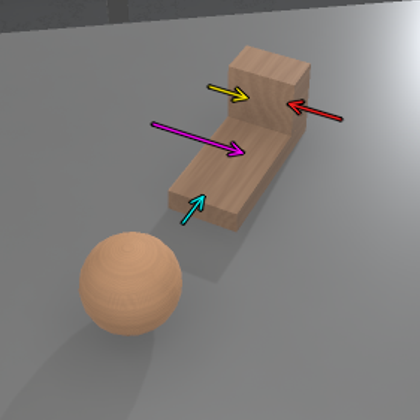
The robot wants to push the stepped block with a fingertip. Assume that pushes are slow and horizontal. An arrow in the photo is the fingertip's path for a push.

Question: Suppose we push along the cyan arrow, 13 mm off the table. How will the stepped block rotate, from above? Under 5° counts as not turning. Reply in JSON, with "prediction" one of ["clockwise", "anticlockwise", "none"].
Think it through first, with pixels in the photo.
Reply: The push goes from [182, 223] to [203, 196].
In the photo, it goes mostly up.
The center of mass is at [252, 130]. Projected to the push's height, it's at [252, 137].
The push's line passes through the center of mass.
Pushing up, through the center of mass, slides it with almost no turn.
Answer: {"prediction": "none"}
